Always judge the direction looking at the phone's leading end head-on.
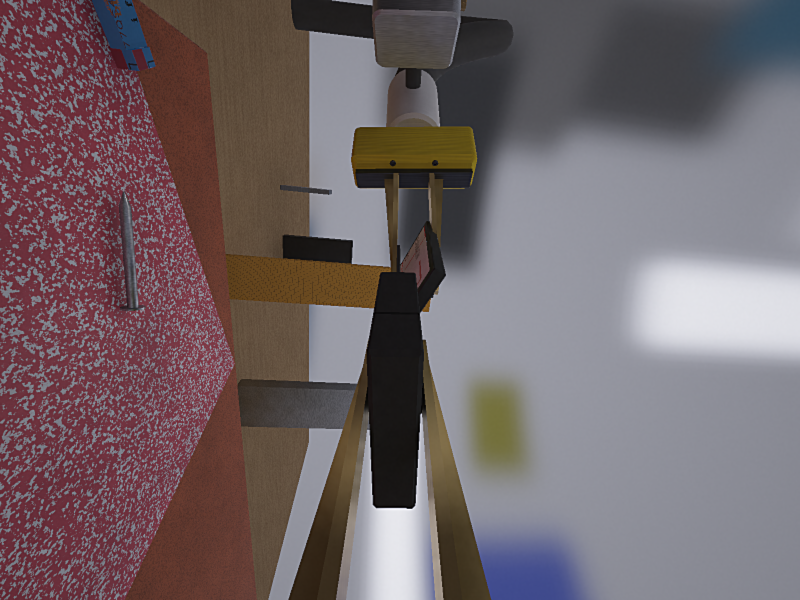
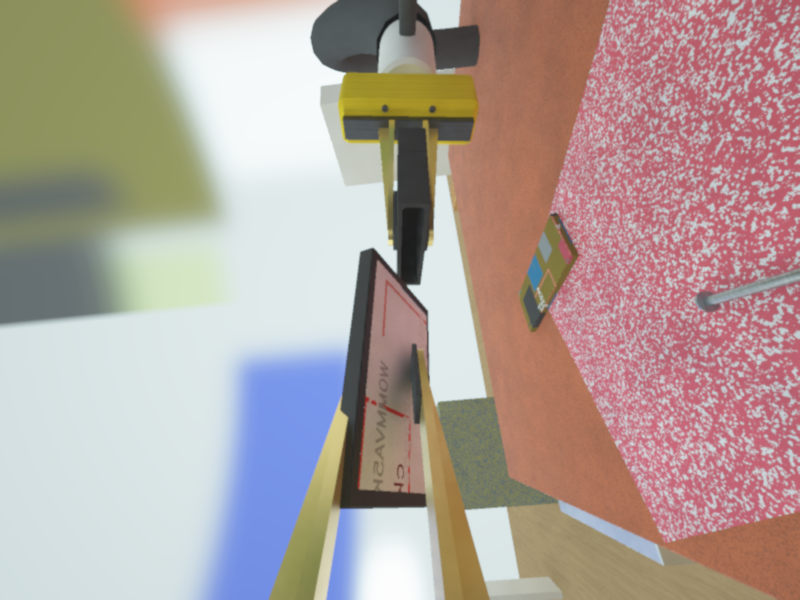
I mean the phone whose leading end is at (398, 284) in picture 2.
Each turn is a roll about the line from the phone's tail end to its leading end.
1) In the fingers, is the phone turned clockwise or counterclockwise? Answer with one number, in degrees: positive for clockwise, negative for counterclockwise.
29
